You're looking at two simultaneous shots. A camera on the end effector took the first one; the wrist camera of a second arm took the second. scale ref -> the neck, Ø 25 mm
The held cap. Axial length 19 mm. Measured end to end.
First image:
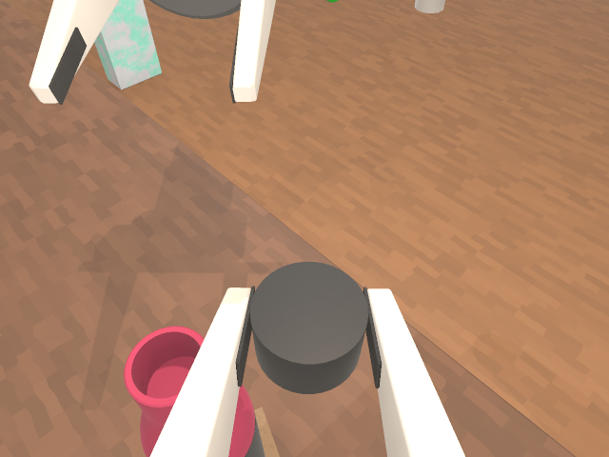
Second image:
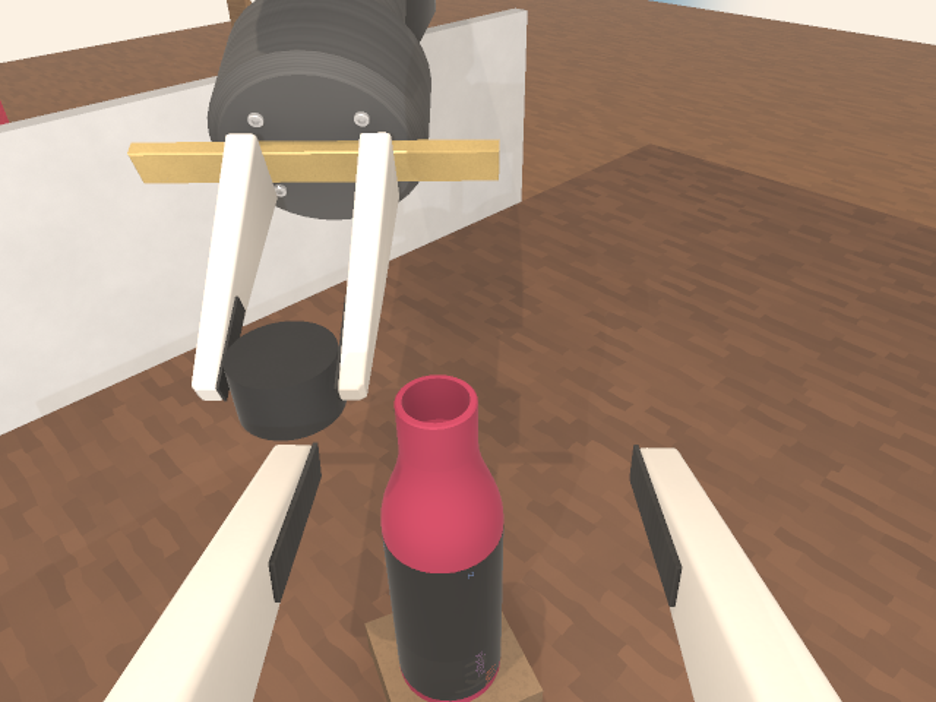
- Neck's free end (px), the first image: (167, 363)
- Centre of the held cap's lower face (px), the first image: (307, 342)
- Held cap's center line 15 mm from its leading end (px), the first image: (308, 315)
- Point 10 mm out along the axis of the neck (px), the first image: (159, 347)
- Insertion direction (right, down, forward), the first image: [0.00, 0.66, 0.75]
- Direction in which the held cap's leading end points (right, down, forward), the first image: [-0.01, 0.67, 0.74]
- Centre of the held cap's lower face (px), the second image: (293, 404)
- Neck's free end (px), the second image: (435, 399)
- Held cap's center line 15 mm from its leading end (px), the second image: (283, 363)
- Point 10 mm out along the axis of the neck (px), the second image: (434, 373)
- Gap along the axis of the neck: 3.2 mm
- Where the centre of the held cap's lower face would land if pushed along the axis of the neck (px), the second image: (295, 412)
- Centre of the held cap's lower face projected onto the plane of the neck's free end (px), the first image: (307, 347)
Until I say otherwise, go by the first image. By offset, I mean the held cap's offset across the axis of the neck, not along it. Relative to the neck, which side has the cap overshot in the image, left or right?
Right
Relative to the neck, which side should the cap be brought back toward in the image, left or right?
Left
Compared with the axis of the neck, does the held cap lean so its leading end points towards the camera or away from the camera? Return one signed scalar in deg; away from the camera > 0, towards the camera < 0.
-0.2
